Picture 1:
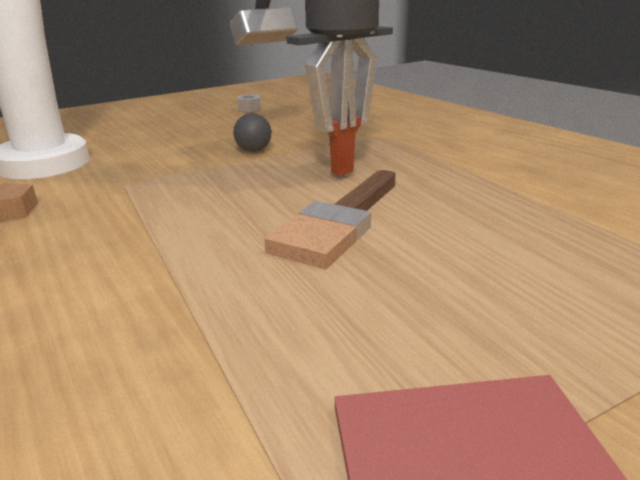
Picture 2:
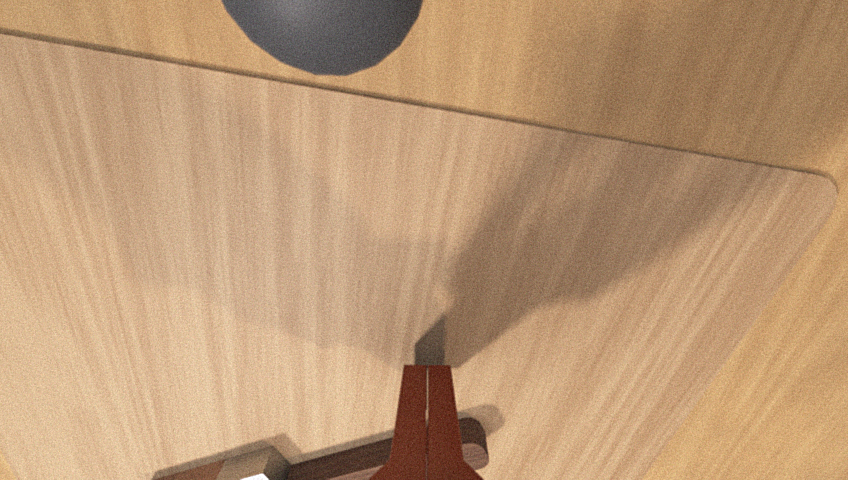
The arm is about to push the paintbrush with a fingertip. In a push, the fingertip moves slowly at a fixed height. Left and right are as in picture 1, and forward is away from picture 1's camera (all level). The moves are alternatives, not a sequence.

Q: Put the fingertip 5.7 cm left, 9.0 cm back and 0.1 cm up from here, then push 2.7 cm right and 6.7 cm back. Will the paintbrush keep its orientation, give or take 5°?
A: No.

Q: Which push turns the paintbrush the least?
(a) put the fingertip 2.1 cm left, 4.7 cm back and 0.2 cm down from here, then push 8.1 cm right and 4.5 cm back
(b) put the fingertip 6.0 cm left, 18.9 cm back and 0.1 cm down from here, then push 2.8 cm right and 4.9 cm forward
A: (b)

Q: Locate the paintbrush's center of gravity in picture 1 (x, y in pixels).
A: (339, 216)
